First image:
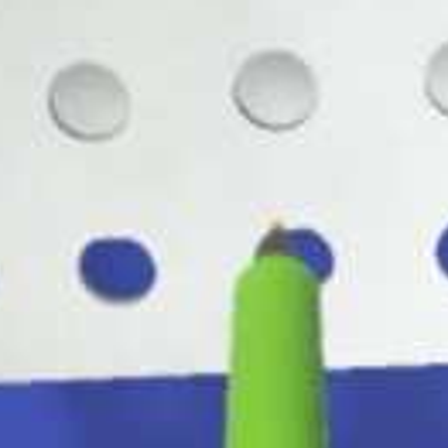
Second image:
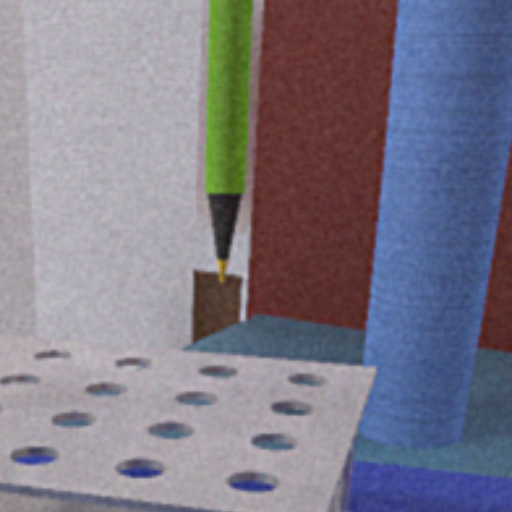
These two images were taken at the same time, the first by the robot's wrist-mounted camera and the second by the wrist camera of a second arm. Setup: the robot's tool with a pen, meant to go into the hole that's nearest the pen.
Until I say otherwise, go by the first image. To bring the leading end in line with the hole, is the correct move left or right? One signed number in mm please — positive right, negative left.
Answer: -3.6
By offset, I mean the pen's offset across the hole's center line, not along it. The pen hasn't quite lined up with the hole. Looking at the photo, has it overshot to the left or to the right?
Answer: It has overshot to the right.
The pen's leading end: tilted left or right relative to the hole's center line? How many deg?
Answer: left, 5°
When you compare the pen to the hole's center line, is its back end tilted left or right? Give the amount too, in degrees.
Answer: right, 5°
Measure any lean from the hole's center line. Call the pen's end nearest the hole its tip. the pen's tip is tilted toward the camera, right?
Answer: no
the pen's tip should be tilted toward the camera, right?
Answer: yes
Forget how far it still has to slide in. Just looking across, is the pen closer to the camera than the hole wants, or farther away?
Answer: farther away
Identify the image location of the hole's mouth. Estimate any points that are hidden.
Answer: [275, 91]
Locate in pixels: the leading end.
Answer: [277, 222]
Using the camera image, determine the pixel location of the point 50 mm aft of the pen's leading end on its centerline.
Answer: [277, 434]
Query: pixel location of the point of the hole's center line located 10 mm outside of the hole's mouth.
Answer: [268, 122]
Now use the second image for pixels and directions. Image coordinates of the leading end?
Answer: [222, 281]
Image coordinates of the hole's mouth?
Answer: [196, 398]
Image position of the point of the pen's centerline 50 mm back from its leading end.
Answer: [229, 45]
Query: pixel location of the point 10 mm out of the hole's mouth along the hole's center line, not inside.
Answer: [198, 359]
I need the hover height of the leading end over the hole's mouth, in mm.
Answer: 28.9 mm
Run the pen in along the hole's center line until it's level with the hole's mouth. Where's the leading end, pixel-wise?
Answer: [216, 397]
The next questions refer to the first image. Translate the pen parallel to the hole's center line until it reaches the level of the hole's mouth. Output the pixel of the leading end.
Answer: [297, 123]
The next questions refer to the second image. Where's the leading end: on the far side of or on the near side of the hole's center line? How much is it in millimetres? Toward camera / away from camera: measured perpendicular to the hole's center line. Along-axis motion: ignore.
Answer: far side, 1.3 mm
